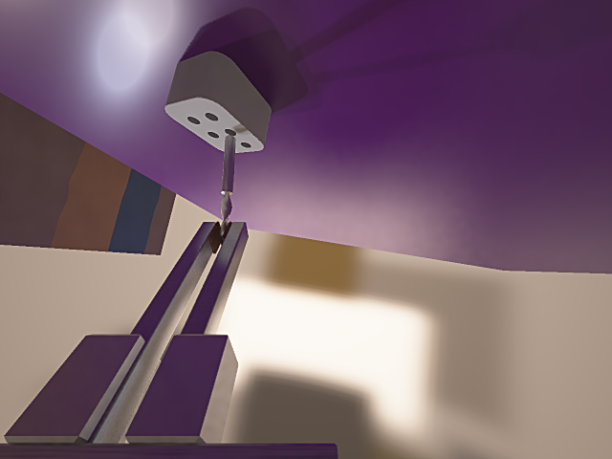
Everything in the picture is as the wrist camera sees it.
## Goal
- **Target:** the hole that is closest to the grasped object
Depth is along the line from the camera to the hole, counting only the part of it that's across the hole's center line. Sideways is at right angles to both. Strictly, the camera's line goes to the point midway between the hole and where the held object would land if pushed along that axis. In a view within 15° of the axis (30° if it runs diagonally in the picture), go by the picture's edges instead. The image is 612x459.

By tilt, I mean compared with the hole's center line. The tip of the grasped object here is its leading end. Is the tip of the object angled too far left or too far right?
Too far left

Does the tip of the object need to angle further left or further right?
Further right

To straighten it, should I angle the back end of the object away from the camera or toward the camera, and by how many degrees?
Away from the camera, 5 degrees
